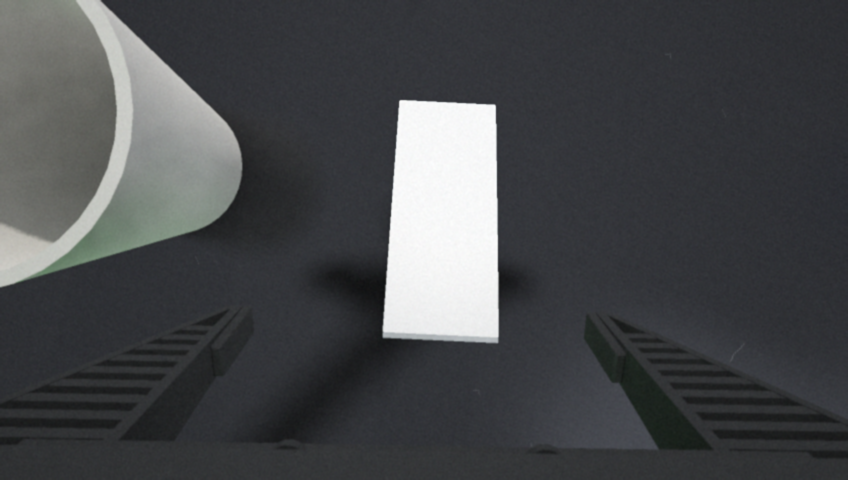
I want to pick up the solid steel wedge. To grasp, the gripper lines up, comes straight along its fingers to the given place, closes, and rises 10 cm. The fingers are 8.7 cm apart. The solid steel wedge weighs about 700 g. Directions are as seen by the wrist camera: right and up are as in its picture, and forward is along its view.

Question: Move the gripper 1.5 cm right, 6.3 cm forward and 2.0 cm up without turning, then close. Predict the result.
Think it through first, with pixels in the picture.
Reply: Open fingertips: [345, 242] and [573, 247]
Their height above the table: 2.7 cm
Way in: clear.
The fingers overlap it by 0.7 cm from their tips.
Width at the pads: 4.0 cm
Once gripped, the pads press on it head-on.
Weight: about 700 g
Center of mass: [441, 244]
The pads can hold that.
Answer: It's held firmly, and lifts cleanly.

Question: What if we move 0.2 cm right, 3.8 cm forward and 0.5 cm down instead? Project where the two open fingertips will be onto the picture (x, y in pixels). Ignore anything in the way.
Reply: [296, 317] and [555, 321]

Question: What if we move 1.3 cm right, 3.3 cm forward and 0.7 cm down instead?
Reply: [326, 326] and [592, 331]

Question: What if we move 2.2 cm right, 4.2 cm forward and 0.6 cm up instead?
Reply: [357, 284] and [611, 288]

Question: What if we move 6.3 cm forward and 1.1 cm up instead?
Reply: [306, 266] and [534, 270]

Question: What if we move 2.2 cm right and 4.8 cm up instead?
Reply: [337, 137] and [668, 143]

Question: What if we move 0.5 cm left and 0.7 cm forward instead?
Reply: [241, 315] and [557, 321]
